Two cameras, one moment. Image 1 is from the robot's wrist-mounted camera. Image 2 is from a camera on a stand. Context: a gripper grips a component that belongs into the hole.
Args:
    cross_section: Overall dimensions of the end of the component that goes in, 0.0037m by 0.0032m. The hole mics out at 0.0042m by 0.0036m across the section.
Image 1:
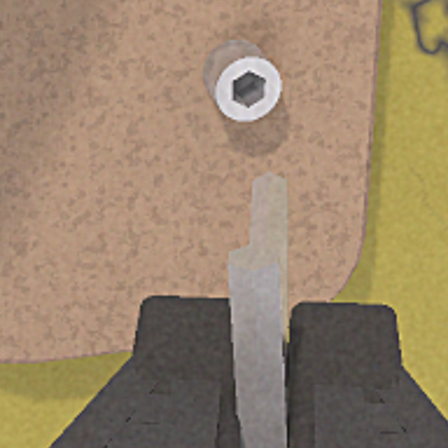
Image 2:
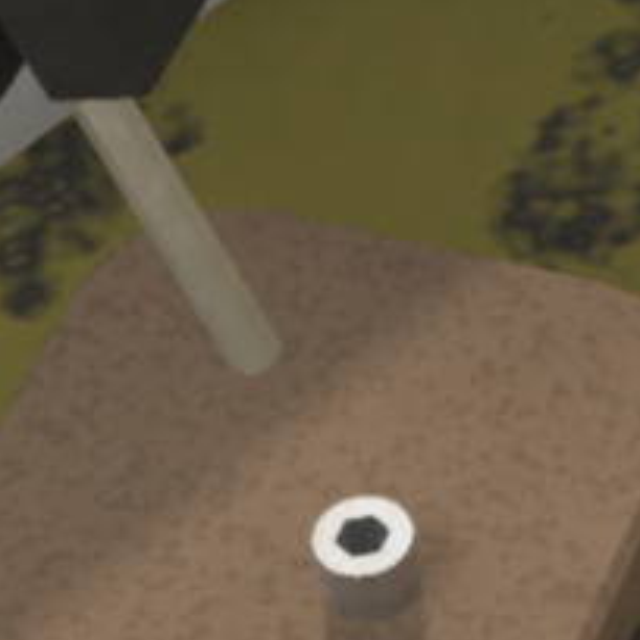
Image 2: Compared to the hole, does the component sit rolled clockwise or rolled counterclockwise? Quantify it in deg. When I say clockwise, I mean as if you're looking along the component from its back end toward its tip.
5 deg counterclockwise
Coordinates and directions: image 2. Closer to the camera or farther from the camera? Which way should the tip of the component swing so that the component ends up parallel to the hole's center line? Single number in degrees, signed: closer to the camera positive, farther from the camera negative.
-10
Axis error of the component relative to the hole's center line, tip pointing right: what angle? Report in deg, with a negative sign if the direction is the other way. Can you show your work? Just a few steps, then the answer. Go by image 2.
Tip at (259, 359)
20 mm back along its center line: (122, 138)
If it were straight, that would be at (207, 148)
The difference has a component of 80.9 px left
At about 16.01 px/mm, that's 80.9 / 16.01 = 5.1 mm
Its back end leans asin(5.1 / 20) = 15° that way, so its tip points right
Answer: 15
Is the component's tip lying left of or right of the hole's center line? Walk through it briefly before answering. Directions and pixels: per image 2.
Tip at (259, 359), hole at (362, 536)
Gap along the axis ≈ 19.9 mm
Pushed straight in, it lands at (304, 542)
Its miss has a component of 58.0 px left
Scale that way ≈ 14.08 px/mm
Offset = 58.0 / 14.08 = 4.1 mm
Answer: Left
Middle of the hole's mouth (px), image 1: (248, 89)
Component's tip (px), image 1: (270, 188)
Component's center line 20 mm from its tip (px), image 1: (267, 292)
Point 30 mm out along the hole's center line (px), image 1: (346, 214)
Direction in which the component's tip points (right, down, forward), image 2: [0.35, 0.64, 0.69]
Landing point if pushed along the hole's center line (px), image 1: (213, 108)
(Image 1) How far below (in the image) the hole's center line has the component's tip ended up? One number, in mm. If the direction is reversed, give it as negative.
1.6
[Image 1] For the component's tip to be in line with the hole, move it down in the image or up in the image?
Up
